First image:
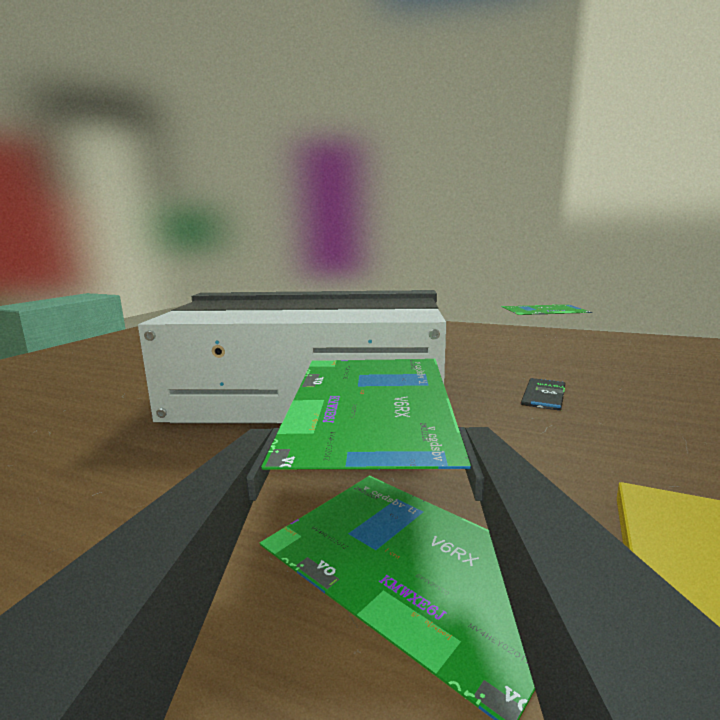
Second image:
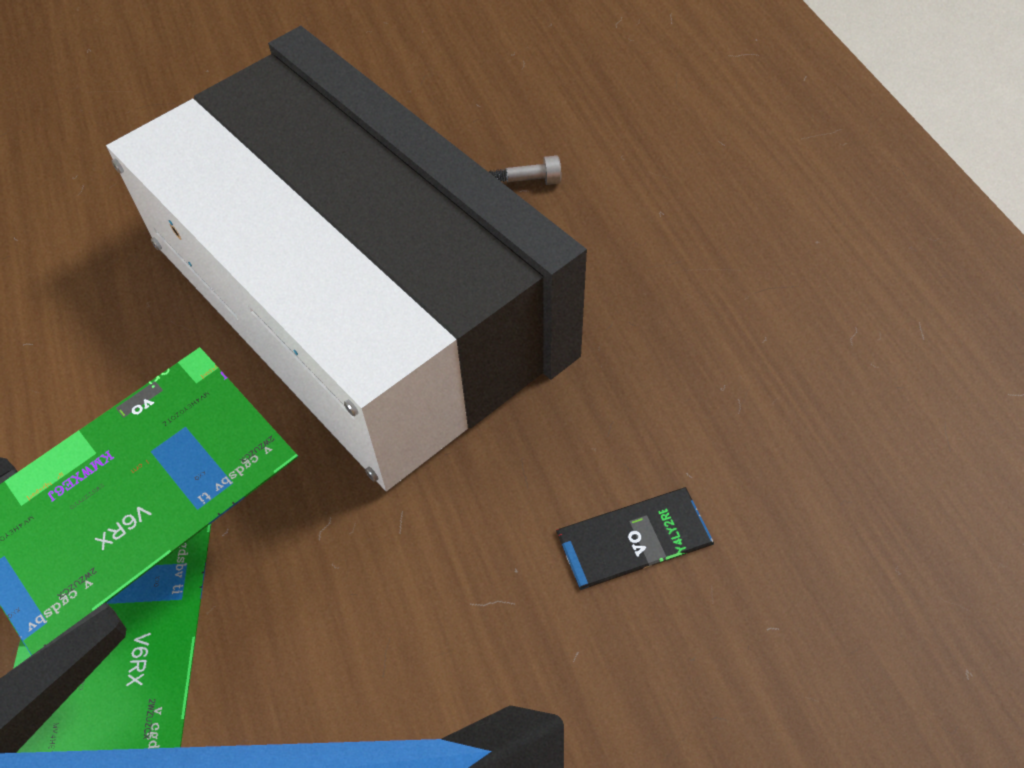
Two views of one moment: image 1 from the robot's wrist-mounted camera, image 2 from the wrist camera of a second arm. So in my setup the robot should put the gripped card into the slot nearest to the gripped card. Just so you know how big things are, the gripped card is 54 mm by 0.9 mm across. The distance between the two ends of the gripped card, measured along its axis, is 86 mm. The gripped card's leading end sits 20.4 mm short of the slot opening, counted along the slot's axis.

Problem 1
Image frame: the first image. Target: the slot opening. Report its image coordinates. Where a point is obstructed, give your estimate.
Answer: [370, 350]

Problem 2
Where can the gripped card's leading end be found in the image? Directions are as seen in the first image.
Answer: [373, 360]

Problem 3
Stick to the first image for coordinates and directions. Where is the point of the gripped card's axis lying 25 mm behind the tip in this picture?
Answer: [371, 381]

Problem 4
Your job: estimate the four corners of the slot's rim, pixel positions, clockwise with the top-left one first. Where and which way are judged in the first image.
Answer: [312, 348], [428, 348], [428, 353], [313, 353]

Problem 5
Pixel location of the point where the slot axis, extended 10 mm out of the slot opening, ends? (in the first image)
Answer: [369, 356]

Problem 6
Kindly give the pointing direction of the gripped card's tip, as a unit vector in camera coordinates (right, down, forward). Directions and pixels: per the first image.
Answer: [0.05, -0.31, 0.95]

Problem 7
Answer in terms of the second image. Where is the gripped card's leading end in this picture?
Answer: [247, 399]

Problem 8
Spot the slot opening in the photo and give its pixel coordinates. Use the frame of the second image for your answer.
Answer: [299, 360]

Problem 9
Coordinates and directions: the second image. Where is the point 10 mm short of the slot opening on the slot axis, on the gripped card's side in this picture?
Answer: [272, 378]

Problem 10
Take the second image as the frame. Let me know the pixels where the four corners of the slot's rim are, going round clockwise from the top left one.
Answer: [249, 307], [351, 413], [353, 418], [251, 311]

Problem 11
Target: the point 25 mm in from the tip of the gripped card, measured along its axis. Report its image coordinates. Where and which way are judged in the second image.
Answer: [177, 450]

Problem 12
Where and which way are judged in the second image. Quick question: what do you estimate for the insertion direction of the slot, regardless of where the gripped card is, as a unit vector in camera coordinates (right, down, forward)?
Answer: [0.74, -0.57, 0.35]

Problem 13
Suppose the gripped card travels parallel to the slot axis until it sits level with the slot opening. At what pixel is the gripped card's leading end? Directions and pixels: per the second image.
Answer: [302, 362]

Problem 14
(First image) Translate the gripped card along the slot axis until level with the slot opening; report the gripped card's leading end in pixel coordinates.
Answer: [374, 348]

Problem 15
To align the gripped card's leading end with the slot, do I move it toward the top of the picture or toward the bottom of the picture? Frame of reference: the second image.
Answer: Up

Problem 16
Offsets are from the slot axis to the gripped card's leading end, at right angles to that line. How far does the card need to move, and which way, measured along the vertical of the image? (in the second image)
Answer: 0.9 mm toward the top

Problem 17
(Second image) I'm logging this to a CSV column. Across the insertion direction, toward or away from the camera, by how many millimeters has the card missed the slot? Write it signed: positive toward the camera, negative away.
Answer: 2.2

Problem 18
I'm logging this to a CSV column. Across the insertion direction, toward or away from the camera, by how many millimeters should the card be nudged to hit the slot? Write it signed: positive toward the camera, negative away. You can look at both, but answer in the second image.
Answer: -2.2

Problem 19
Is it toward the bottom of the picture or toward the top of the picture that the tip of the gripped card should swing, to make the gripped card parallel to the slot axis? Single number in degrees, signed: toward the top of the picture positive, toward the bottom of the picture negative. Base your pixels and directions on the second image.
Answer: -1

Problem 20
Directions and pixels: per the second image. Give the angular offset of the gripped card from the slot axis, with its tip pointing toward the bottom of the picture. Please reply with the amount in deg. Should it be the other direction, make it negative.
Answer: -1

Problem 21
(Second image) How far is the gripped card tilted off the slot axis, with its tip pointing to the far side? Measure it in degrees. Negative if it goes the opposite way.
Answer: -2

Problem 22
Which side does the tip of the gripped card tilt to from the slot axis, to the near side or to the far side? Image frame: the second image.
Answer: Near side

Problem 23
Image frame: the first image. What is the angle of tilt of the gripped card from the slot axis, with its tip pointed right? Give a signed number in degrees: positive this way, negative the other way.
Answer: 0
